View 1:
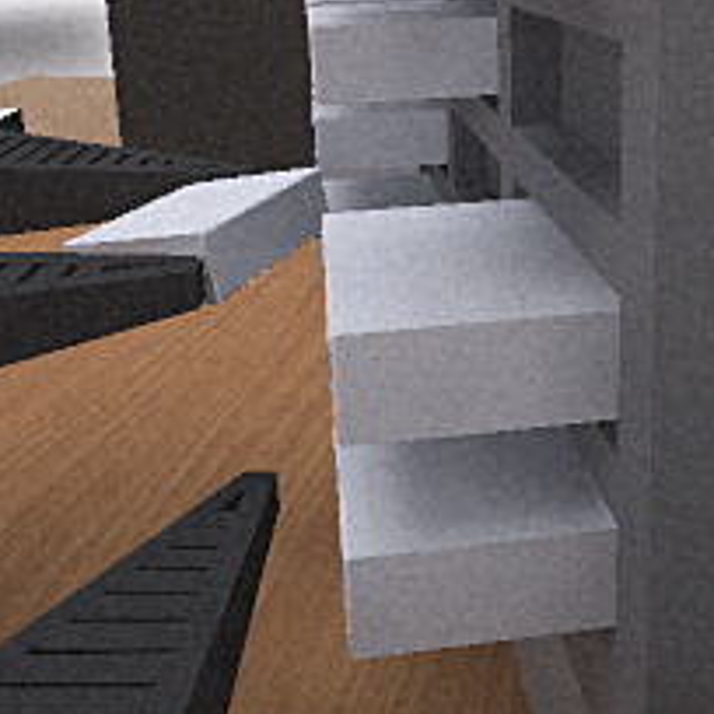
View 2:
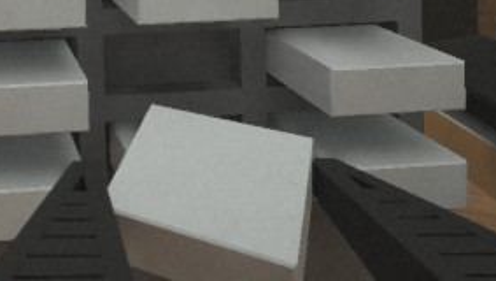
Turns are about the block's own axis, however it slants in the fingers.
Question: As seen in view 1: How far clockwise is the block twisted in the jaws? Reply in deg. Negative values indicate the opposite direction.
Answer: 5
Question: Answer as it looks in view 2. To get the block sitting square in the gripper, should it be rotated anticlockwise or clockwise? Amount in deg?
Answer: Clockwise, 5°
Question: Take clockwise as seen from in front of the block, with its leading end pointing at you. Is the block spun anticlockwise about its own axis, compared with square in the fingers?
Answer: No
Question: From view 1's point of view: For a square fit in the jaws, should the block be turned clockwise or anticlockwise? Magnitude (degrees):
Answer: Anticlockwise, 5°
